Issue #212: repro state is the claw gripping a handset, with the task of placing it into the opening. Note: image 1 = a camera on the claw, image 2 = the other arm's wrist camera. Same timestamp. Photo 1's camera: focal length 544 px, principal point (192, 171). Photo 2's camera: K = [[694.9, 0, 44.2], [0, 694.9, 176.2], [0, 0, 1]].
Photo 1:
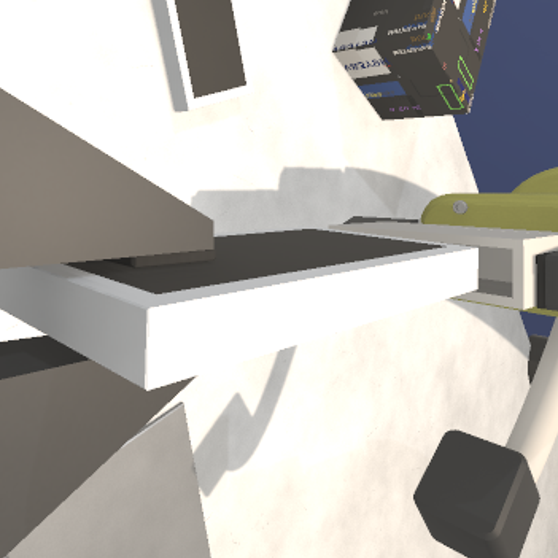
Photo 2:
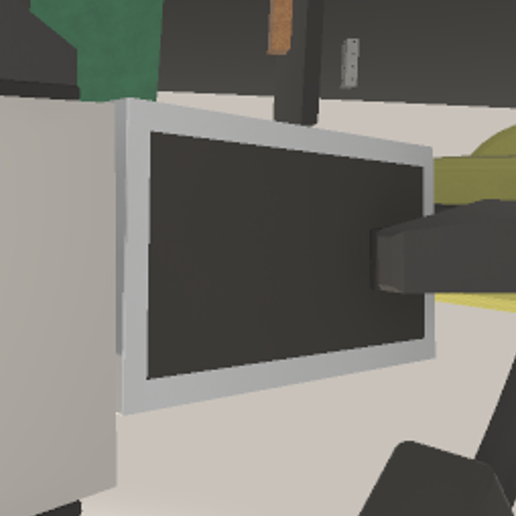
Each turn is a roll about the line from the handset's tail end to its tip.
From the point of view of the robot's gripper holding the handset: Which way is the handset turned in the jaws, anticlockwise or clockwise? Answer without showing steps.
clockwise
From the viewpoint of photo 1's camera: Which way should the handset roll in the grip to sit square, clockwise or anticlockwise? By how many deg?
anticlockwise, 3°
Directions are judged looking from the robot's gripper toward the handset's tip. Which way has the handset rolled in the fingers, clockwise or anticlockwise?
clockwise
